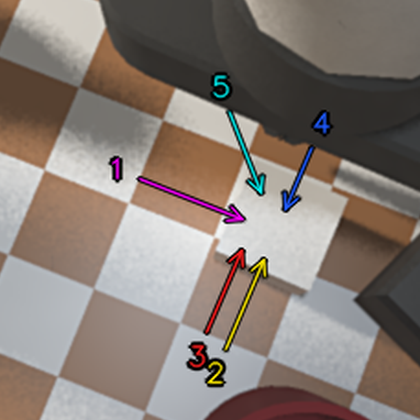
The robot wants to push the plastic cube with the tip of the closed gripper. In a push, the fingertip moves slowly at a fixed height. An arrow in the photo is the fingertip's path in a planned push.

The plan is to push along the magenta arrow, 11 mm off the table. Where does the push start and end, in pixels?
From (139, 178) to (242, 219)

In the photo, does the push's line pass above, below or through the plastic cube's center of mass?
Through it

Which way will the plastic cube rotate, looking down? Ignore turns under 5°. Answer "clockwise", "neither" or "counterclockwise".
neither
